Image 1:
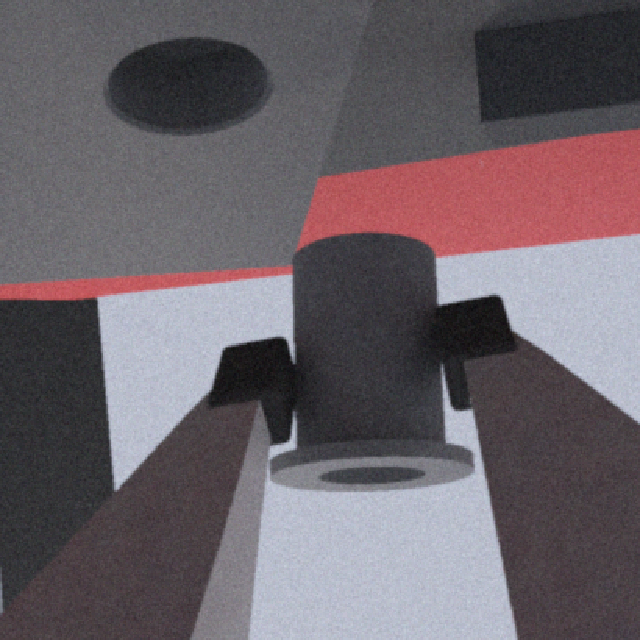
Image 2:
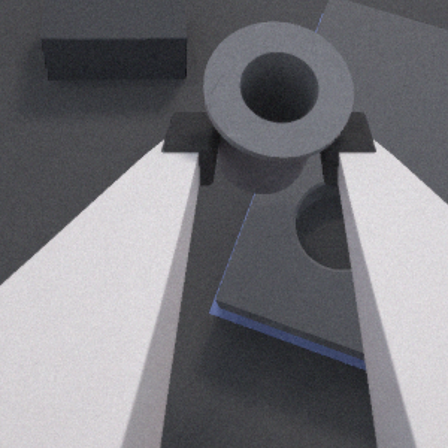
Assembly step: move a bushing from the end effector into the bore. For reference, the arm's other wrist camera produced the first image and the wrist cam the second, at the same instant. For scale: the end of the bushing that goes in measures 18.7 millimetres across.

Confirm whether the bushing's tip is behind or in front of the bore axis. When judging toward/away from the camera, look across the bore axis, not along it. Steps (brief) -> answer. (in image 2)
Image 2: tip at (261, 150), bore at (340, 224)
Image 1: tip at (363, 260), bore at (189, 90)
Let g be the gap along the axis, d the offset away from image 2's camera, and s the offset to the right in image 2
s ≈ -19.2 mm
In image 2 it looks 8.6 mm out along the axis: 0.27 g + 0.94 d + 0.21 s = 8.6
In image 1 it looks 23.1 mm out along the axis: 0.83 g + 0.55 d + 0.05 s = 23.1
Solving: g = 24.8 mm, d = 6.3 mm
=> behind
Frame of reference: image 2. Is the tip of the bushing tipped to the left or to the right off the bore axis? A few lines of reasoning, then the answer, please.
Tip at (261, 150)
20 mm back along its center line: (273, 108)
If it were straight, that would be at (259, 110)
The difference has a component of 13.5 px to the right
At about 5.63 px/mm, that's 13.5 / 5.63 = 2.4 mm
Its tail end leans asin(2.4 / 20) = 7° that way, so its tip points to the left
=> left
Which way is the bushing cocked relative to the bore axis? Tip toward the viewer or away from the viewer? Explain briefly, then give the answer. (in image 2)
Tip at (261, 150)
20 mm back along its center line: (273, 108)
If it were straight, that would be at (259, 110)
The difference has a component of 4.5 px away from the viewer
At about 5.18 px/mm, that's 4.5 / 5.18 = 0.9 mm
Its tail end leans asin(0.9 / 20) = 3° that way, so its tip points toward the viewer
=> toward
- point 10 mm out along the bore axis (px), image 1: (198, 157)
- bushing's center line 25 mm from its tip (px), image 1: (371, 448)
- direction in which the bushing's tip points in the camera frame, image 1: [-0.04, -0.97, 0.26]
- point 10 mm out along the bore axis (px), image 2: (344, 212)
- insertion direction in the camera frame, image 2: [0.01, 0.35, 0.94]
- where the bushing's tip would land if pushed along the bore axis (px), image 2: (262, 187)
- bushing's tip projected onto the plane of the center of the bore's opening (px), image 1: (335, 96)
